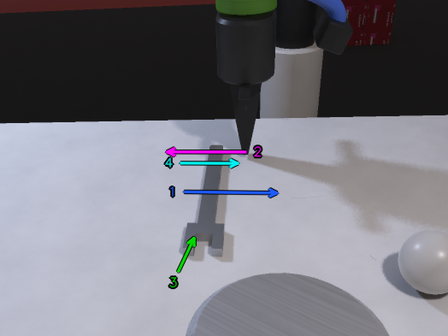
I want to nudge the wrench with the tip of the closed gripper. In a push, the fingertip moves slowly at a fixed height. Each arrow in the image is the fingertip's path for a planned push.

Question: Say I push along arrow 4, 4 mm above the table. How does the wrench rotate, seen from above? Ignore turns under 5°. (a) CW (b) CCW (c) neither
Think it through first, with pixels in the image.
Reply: The push goes from (181, 163) to (237, 163).
In the image, it goes mostly right.
The center of mass is at (210, 197).
The push's line passes above the center of mass.
Pushing right, above the center of mass, turns it clockwise.
Answer: a
